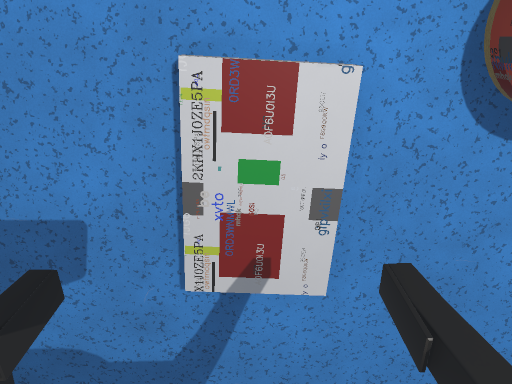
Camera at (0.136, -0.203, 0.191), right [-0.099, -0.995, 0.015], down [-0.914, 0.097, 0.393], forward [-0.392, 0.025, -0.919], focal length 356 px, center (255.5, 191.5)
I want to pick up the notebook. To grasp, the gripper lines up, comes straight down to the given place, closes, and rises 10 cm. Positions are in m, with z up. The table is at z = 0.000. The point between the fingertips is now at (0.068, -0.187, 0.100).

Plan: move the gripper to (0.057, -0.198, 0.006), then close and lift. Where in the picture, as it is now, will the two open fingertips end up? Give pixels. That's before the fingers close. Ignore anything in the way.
(168, 192) and (343, 190)

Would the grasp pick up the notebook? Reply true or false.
true
